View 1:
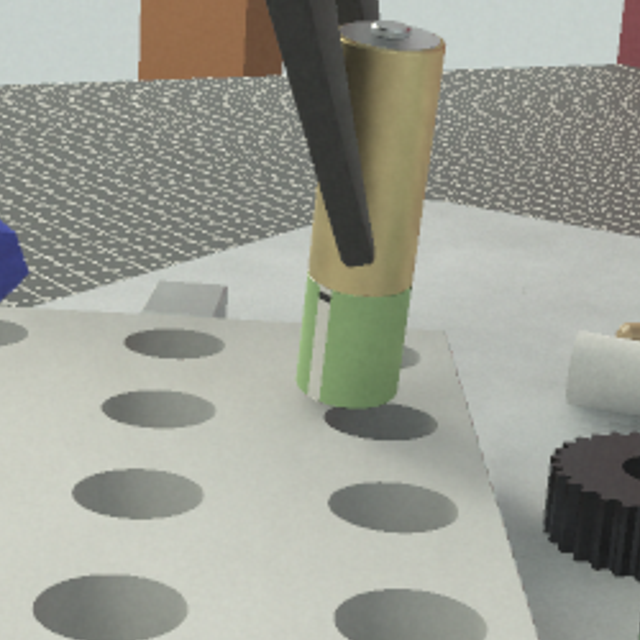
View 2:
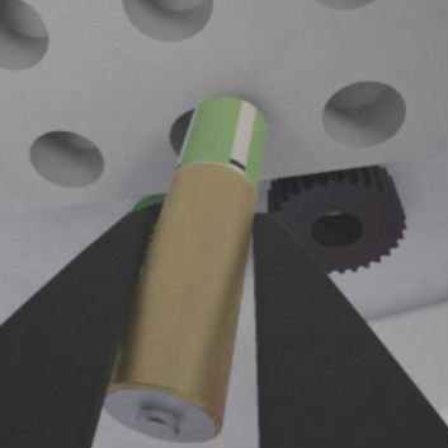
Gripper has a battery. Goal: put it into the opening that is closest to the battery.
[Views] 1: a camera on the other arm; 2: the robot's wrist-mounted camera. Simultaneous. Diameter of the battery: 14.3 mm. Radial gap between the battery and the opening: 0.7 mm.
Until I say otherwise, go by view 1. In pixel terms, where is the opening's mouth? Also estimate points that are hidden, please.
[380, 420]
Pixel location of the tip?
[346, 386]
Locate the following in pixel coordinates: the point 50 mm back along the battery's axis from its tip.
[390, 35]
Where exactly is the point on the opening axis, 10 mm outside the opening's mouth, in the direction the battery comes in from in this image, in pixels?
[386, 351]
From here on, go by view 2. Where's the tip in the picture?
[229, 125]
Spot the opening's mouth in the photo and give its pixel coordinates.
[208, 139]
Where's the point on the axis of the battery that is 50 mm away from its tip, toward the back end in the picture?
[159, 417]
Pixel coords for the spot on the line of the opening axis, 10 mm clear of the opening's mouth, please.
[205, 173]
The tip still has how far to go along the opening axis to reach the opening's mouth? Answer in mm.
2.9 mm
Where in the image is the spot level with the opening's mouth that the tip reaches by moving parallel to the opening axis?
[229, 116]
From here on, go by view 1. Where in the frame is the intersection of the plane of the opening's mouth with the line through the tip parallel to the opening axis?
[345, 405]
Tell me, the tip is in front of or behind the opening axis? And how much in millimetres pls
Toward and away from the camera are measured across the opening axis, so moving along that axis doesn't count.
behind, 5.1 mm
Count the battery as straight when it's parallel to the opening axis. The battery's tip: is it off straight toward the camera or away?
Away, by 8°.
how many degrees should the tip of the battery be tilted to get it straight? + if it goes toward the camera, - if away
+8°
